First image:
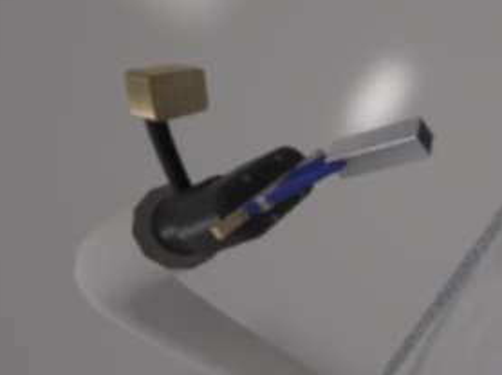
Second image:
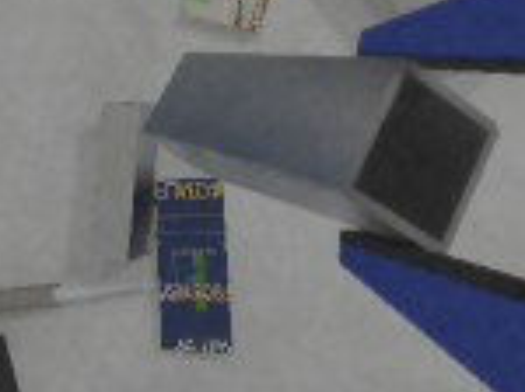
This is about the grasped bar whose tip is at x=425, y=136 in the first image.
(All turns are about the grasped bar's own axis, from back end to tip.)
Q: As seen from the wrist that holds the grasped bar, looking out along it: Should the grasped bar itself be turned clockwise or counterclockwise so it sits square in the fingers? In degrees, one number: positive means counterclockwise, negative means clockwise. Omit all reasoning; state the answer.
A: 25
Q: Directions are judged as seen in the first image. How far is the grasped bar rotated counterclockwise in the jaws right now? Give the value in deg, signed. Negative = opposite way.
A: 25
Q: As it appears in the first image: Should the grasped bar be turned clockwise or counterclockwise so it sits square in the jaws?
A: Clockwise
